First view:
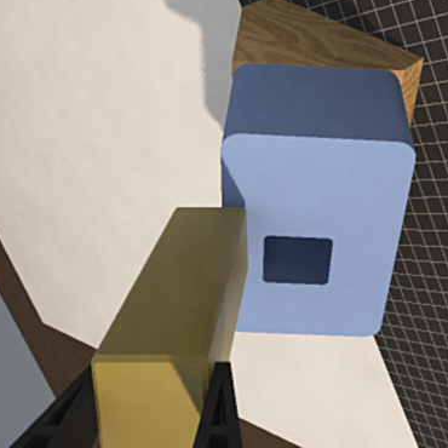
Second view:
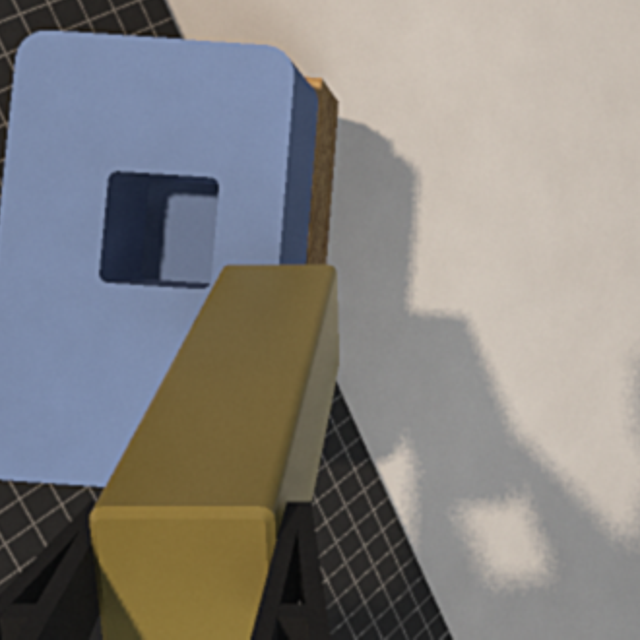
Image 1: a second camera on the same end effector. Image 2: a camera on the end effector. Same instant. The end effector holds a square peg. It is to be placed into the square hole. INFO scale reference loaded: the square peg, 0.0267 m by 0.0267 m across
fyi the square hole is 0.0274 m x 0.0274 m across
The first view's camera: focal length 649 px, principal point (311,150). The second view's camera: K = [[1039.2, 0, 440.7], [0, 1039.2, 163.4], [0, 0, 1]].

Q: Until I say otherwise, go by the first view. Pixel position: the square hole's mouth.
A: (296,261)
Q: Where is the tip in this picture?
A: (212,239)
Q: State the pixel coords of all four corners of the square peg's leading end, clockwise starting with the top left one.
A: (177,208), (243,208), (245,268), (181,268)
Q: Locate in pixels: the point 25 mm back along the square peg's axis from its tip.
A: (201,269)
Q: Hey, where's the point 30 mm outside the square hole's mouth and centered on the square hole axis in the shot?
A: (295,321)
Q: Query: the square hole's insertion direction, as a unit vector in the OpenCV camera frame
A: [0.00, -0.61, 0.80]
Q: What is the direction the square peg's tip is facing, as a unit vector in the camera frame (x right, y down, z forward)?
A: [0.00, -0.28, 0.96]
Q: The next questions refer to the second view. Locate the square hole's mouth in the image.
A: (159,229)
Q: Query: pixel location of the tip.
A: (281,315)
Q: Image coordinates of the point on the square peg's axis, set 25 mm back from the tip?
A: (264,365)
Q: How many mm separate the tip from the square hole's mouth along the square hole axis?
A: 7.8 mm
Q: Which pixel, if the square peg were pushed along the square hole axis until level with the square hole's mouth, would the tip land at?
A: (286,313)
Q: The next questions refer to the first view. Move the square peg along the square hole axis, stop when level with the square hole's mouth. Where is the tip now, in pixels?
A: (214,224)
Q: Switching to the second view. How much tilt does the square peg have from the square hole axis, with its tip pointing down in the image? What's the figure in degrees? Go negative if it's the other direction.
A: -21
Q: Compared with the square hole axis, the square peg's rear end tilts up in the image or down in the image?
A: Down
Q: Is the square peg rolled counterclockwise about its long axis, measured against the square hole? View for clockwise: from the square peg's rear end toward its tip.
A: Yes
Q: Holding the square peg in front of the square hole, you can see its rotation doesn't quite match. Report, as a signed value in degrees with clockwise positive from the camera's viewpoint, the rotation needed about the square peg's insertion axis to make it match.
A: +4 degrees
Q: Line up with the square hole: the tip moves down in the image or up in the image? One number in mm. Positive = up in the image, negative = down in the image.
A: 20.3
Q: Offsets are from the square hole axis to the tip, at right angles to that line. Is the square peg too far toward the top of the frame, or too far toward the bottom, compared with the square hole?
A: Too far toward the bottom
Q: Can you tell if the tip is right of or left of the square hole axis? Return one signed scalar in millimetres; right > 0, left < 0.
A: 31.4
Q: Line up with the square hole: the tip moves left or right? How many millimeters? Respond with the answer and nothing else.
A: 31.4 mm left
